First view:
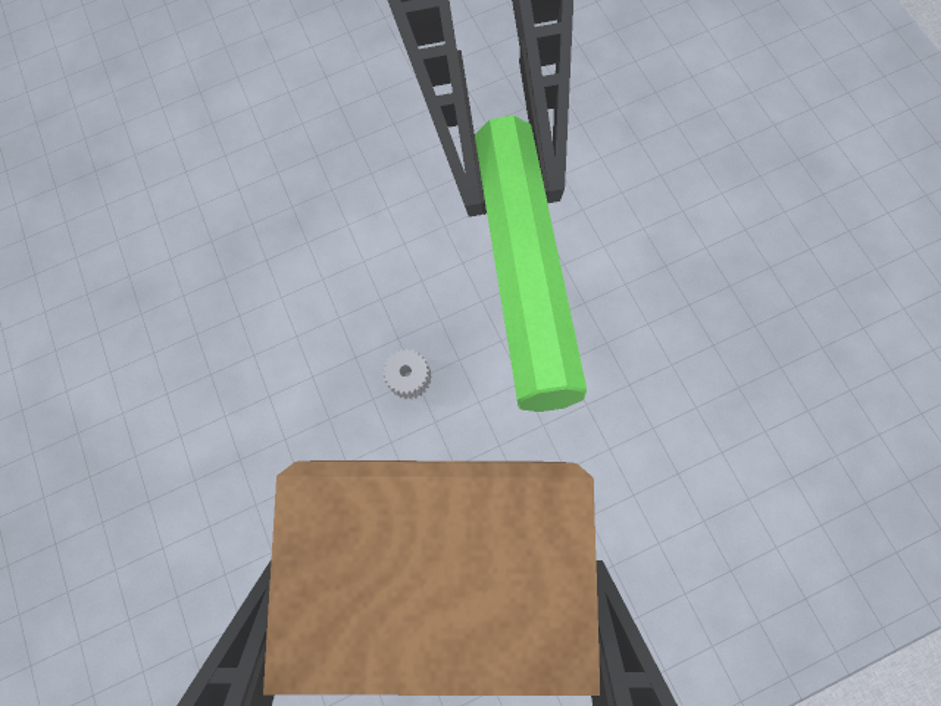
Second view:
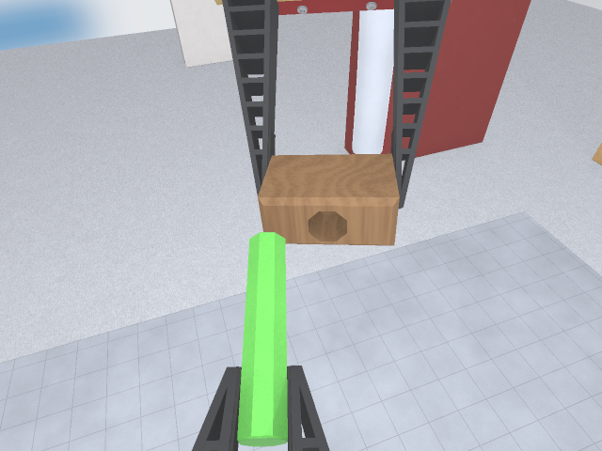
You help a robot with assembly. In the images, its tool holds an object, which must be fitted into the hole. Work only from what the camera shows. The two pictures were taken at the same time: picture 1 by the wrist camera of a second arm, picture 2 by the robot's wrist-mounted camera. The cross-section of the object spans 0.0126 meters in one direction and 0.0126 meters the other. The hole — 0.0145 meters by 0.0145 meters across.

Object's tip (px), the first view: (552, 401)
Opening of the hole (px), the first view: (437, 461)
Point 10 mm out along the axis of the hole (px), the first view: (438, 406)
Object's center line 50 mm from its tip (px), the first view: (511, 181)
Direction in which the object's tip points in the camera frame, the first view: [0.12, 0.91, -0.40]
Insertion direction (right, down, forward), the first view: [-0.01, 0.98, -0.18]
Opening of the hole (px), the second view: (327, 226)
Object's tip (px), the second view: (267, 242)
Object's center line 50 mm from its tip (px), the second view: (264, 389)
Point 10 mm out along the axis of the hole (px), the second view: (326, 244)
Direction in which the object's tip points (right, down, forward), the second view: [-0.03, -0.77, 0.63]
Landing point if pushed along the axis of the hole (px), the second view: (272, 223)
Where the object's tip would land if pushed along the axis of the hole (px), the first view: (553, 462)
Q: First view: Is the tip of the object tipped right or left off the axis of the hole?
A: Right
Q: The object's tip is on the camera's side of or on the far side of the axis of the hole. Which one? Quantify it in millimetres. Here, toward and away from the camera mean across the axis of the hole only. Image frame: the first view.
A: Camera's side, 0.3 mm
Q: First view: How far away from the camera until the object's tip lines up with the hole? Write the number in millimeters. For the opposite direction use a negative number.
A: 0.3
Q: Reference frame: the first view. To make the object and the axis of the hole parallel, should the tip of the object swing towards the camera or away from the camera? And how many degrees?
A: Away, 13 deg
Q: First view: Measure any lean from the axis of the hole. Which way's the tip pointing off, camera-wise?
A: Toward the camera.
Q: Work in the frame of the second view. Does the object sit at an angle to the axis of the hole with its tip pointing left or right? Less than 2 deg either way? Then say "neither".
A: Left
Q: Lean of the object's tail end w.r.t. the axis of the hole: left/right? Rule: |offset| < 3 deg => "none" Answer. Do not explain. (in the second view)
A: Right
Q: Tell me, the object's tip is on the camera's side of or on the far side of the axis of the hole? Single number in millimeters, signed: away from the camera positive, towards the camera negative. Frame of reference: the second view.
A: 2.7
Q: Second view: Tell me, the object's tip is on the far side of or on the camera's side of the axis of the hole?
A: Far side
